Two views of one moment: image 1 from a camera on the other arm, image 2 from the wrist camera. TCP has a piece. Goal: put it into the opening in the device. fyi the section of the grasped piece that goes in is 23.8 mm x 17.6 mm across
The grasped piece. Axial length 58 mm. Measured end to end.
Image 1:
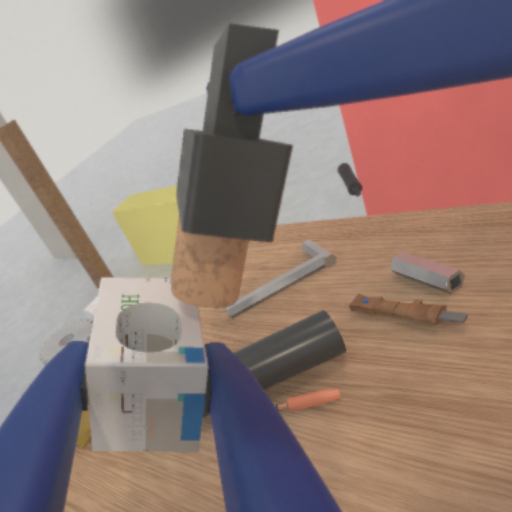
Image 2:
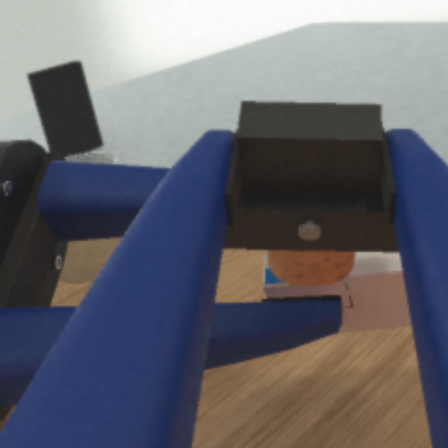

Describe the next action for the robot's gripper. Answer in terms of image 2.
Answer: Tilt the piece's tail end 9° left and 8° to the far side, pivoting on its tip. Turn it 2° counterclockwise, as seen from its tail end. Shift the piece 4 mm right and 14 mm to the far side. Then push it straight in.
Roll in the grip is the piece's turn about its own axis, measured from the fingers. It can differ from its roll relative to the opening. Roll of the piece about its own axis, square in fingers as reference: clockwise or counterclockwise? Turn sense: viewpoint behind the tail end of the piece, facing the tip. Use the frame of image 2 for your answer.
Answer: clockwise
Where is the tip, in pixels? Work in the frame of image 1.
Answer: [203, 292]
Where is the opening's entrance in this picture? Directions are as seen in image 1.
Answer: [148, 325]
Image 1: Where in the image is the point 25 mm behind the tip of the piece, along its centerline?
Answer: [217, 196]
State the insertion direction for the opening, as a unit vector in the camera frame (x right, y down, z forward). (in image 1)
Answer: [-0.02, 0.83, 0.56]
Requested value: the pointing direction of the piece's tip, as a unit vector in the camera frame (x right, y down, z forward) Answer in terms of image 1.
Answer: [-0.11, 0.91, 0.40]
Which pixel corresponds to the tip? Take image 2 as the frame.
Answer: [311, 256]
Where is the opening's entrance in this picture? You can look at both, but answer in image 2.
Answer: [320, 236]
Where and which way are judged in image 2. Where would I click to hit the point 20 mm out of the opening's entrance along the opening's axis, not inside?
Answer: [307, 195]
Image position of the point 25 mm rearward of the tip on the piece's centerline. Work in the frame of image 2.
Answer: [311, 208]
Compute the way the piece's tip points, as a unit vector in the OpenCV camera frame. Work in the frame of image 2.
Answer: [-0.02, 0.65, 0.76]
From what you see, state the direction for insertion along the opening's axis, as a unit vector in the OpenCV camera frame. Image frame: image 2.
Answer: [0.16, 0.70, 0.70]
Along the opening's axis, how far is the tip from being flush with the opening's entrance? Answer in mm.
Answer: 11 mm
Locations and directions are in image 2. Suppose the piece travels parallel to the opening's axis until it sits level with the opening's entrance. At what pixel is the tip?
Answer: [318, 278]
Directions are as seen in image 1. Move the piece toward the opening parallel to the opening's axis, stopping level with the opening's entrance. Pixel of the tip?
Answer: [199, 327]
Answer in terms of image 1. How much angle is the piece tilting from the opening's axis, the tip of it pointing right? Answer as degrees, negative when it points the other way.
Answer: -4
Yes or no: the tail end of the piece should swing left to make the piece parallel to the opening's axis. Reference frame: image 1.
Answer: yes
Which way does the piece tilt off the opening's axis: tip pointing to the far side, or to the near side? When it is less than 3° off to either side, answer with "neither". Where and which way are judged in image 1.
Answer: near side
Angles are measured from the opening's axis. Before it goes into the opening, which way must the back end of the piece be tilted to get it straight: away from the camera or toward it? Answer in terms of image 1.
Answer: The back end must be tilted 11° toward the camera.
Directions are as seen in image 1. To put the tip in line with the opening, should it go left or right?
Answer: left
